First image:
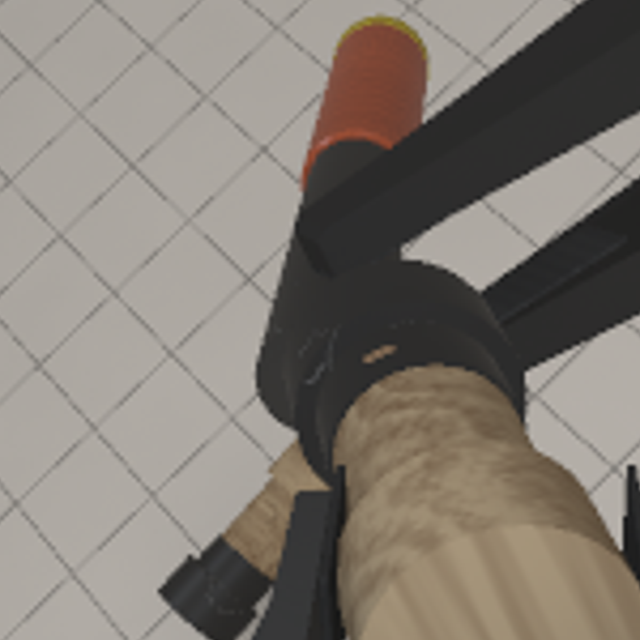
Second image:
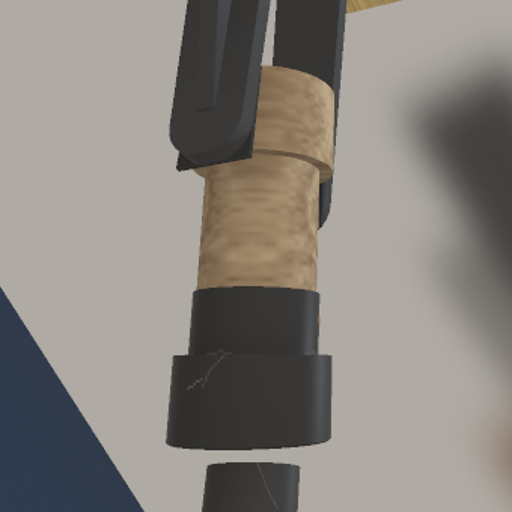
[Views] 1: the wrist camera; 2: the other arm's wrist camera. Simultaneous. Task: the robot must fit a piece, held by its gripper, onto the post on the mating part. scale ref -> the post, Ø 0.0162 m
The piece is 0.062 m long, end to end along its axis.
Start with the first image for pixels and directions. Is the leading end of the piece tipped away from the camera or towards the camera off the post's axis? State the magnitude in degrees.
away, 6.2°
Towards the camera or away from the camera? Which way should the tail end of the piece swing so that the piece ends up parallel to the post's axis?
away
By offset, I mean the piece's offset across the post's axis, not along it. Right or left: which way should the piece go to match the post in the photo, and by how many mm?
Left, 8.6 mm
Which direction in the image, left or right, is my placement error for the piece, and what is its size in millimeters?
Right, 8.6 mm
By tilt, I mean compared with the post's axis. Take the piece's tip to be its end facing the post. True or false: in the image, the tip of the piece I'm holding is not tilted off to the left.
False
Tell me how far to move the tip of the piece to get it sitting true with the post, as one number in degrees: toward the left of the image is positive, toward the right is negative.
-11.0°
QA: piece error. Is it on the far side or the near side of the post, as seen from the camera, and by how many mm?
Near side, 5.8 mm
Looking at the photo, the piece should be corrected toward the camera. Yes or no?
No
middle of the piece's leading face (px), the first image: (394, 363)
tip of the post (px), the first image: (320, 381)
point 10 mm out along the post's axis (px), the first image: (312, 422)
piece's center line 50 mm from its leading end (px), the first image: (477, 581)
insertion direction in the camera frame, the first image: [-0.01, -0.56, 0.83]
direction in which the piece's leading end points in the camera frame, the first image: [-0.22, -0.49, 0.85]
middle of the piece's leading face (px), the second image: (250, 441)
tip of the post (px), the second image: (254, 466)
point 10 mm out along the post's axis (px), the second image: (259, 408)
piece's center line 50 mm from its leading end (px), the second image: (264, 154)
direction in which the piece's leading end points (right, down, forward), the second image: [0.01, 0.96, -0.28]
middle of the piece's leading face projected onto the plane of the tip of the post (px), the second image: (248, 460)
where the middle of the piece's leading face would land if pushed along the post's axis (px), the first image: (395, 351)
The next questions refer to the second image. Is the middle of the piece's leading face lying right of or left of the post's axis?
left
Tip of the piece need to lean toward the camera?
Yes
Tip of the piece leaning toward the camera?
No
